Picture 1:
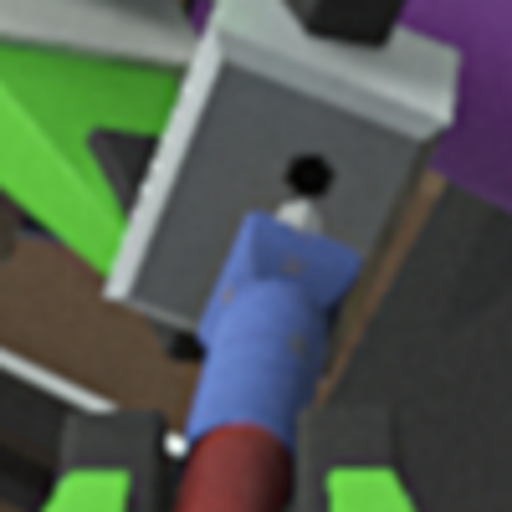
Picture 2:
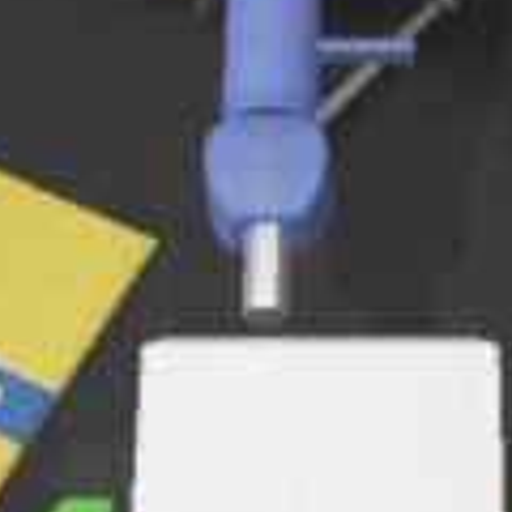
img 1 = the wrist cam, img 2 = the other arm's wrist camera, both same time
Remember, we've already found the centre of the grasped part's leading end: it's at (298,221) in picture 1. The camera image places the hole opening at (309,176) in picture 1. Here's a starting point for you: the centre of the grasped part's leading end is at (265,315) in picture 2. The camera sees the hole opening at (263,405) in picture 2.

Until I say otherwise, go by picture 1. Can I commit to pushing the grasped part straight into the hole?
Yes. It's lined up and straight, so slide it straight in.
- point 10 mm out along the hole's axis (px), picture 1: (296,232)
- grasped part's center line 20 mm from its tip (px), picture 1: (269,347)
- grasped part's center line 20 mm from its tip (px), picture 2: (271,112)
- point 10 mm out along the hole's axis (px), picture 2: (266,296)
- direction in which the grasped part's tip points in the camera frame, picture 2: [0.00, 0.90, -0.43]
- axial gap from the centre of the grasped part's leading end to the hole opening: 8.2 mm
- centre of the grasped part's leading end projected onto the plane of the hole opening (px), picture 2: (262,405)
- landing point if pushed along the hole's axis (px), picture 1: (309,176)
